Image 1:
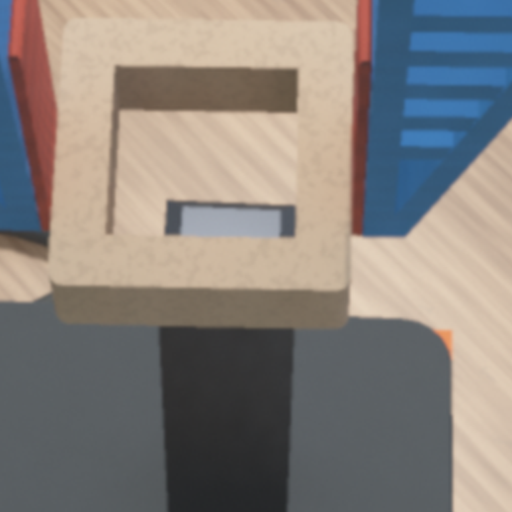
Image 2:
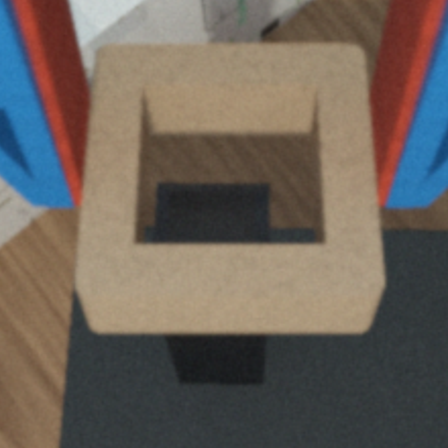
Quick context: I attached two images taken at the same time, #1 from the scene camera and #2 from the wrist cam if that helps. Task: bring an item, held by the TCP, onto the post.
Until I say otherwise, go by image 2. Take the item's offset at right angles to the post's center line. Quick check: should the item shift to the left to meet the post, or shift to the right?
It should shift to the left.

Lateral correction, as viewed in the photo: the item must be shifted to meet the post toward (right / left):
Left

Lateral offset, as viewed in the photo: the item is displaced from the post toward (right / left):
Right

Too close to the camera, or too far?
Too close.

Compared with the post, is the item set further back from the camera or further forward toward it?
Further forward

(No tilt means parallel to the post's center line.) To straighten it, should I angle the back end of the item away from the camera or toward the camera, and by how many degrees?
Toward the camera, 6 degrees
